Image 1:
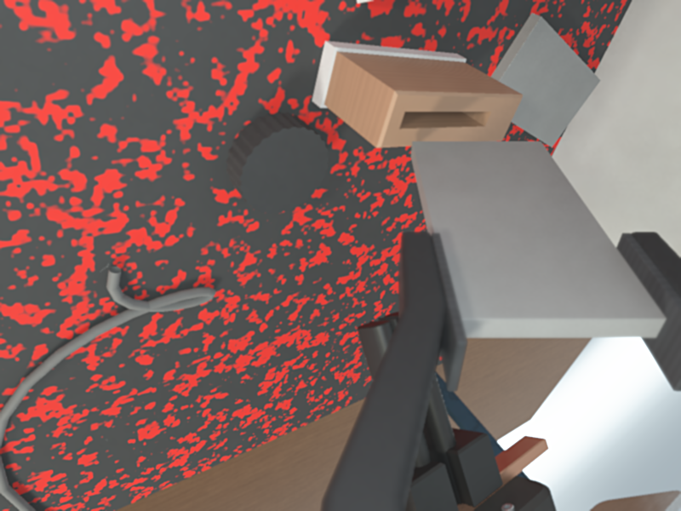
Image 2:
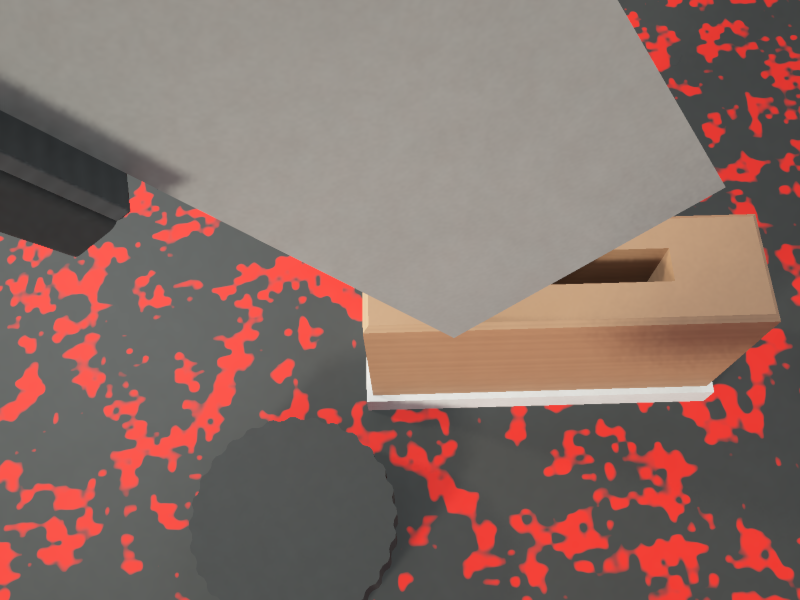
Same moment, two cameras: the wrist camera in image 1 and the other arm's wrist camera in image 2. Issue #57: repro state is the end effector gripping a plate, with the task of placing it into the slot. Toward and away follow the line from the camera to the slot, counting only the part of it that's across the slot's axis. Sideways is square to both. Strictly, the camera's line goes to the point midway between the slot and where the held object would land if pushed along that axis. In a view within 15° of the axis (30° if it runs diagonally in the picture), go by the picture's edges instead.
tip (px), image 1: [475, 148]
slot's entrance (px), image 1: [448, 119]
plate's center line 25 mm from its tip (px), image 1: [489, 179]
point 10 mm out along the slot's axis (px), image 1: [464, 130]
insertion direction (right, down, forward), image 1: [-0.54, -0.59, 0.59]
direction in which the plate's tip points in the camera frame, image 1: [0.00, -0.61, 0.80]
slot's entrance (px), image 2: [536, 268]
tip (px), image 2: [572, 253]
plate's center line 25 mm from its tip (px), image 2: [504, 193]
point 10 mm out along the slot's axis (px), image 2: [544, 243]
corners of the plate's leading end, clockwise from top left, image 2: [444, 307], [707, 155], [726, 187], [454, 338]
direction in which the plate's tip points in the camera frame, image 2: [0.56, 0.29, 0.78]
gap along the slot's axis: 1.57 cm
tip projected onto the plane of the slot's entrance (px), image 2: [556, 291]
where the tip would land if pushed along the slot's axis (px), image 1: [449, 130]

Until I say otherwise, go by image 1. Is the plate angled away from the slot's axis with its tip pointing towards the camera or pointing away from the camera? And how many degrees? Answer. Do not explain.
31 deg away

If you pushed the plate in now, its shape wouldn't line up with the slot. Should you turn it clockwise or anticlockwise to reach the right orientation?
Turn it clockwise.

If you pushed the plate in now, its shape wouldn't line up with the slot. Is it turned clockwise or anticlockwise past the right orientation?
It's turned anticlockwise past it.

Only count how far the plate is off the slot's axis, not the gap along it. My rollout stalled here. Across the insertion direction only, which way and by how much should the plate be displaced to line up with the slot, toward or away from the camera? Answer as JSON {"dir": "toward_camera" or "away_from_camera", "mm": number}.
{"dir": "toward_camera", "mm": 4.9}

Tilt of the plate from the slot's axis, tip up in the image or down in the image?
up

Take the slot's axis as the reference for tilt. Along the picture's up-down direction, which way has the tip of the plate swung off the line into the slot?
Upward

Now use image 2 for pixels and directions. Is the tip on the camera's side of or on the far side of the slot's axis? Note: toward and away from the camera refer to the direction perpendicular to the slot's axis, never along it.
camera's side

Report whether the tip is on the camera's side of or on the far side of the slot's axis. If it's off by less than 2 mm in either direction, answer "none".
camera's side
